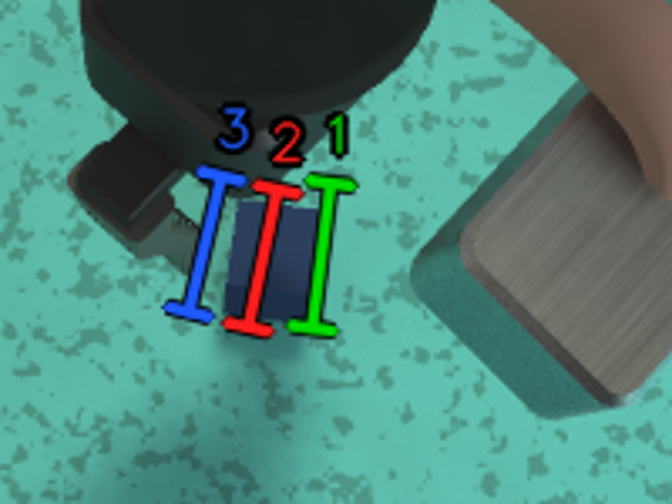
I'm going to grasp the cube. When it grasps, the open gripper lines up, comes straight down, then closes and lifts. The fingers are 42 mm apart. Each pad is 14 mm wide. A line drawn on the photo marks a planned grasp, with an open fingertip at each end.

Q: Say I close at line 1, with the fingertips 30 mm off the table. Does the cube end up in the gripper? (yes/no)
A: no
